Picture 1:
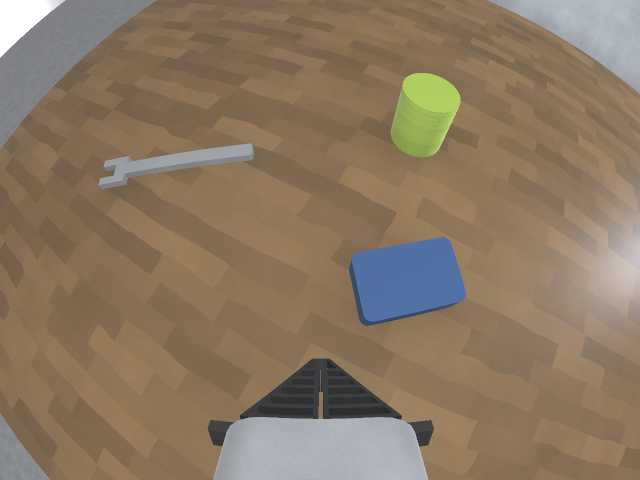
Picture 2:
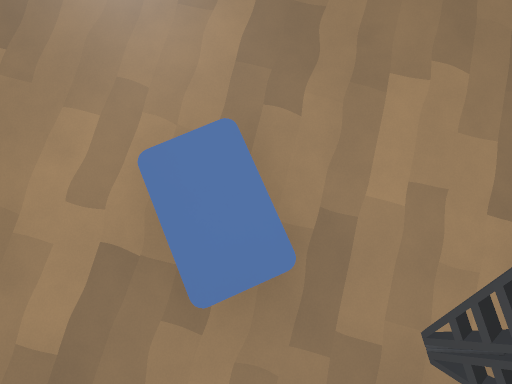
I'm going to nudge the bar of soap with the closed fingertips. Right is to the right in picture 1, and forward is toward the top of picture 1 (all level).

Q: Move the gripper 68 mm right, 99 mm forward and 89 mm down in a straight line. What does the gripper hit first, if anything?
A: The bar of soap
